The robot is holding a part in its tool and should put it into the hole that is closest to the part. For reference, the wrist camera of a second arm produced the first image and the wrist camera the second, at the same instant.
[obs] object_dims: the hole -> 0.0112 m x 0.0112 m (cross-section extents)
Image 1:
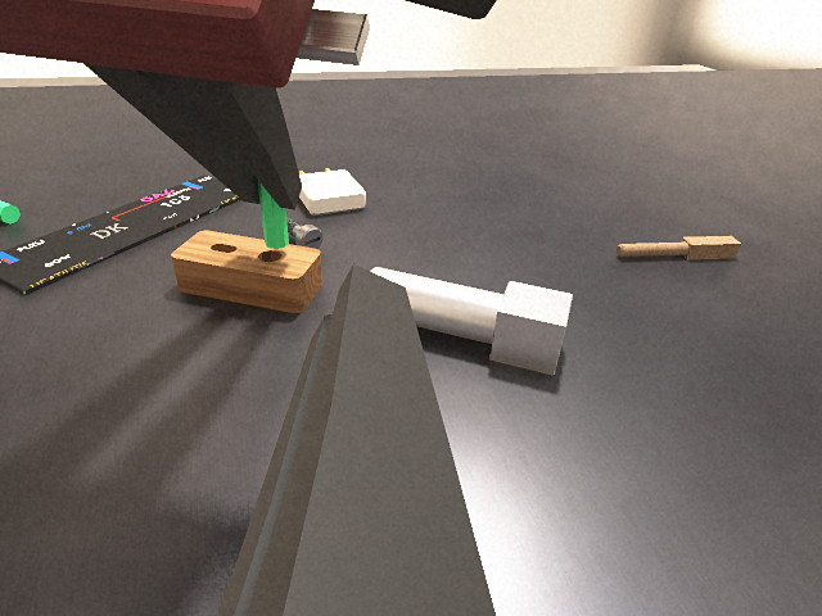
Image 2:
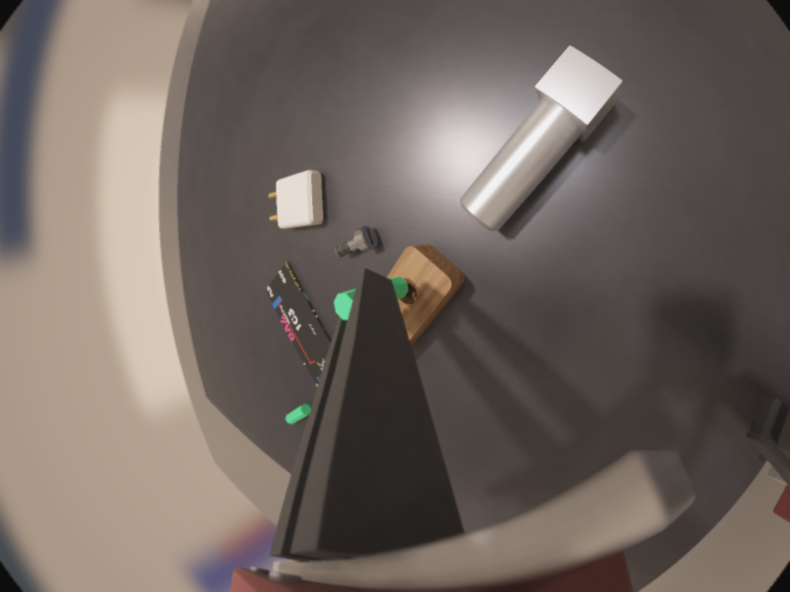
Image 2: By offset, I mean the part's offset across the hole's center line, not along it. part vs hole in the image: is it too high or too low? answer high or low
high

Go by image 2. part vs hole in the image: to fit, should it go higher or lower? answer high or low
low
